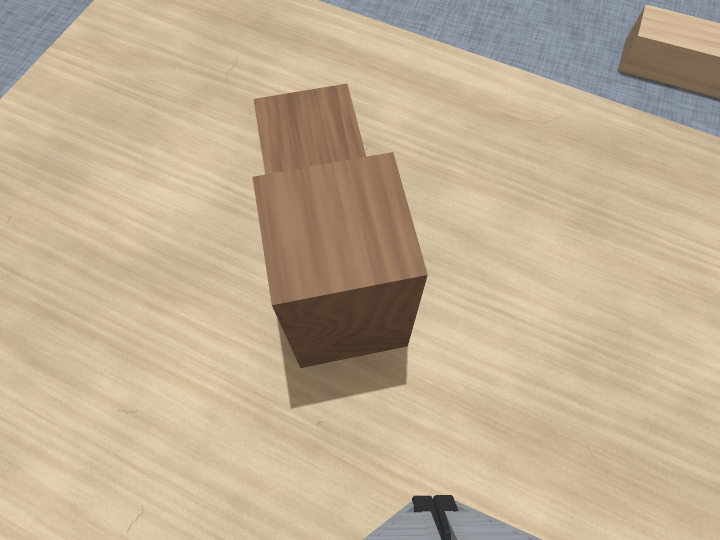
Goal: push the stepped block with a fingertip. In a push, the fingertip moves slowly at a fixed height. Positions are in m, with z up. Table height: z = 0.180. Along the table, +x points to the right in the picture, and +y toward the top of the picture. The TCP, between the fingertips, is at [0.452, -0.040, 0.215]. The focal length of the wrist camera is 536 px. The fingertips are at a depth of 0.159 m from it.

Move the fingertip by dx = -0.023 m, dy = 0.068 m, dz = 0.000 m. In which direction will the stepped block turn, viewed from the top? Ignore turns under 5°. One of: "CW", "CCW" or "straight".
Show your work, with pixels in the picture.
The push goes from [432, 506] to [357, 293].
In the picture, it goes mostly up.
The center of mass is at [332, 236]. Projected to the push's height, it's at [331, 227].
The push's line passes through the center of mass.
Pushing up, through the center of mass, slides it with almost no turn.
Answer: straight
